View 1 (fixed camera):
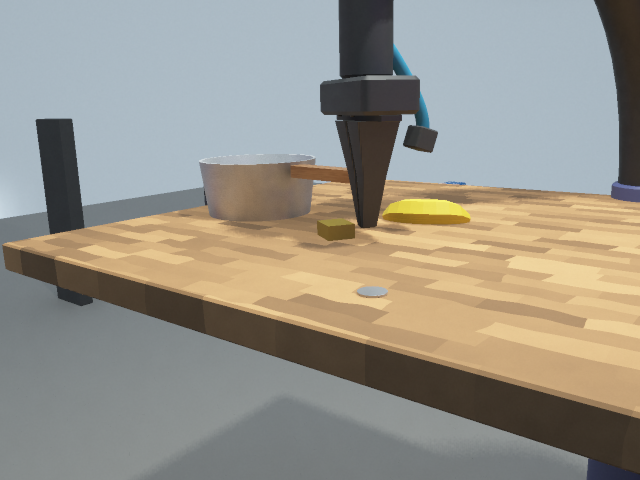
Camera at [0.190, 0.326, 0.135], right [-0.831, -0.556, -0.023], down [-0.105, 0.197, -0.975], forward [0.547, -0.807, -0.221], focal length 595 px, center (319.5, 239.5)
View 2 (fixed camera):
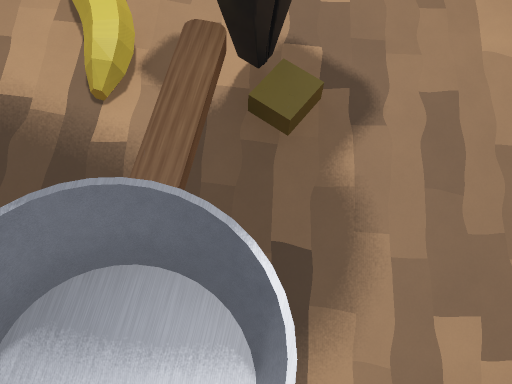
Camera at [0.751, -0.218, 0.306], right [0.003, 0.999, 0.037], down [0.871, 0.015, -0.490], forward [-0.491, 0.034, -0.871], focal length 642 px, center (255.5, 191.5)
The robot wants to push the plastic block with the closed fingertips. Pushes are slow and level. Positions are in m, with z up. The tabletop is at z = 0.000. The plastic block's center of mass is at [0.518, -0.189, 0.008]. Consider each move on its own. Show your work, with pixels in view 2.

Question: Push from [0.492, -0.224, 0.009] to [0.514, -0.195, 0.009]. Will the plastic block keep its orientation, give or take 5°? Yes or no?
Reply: Center of mass: [285, 96]
Path: [225, 59] to [275, 89]
The line of the push goes through the center of mass.
That leaves almost no lever to turn it.
Answer: Yes

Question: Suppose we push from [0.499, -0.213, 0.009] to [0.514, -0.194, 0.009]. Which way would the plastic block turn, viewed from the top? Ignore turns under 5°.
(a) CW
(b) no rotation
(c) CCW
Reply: Center of mass: [285, 96]
Path: [243, 68] to [276, 89]
The line of the push goes through the center of mass.
That leaves almost no lever to turn it.
Answer: b
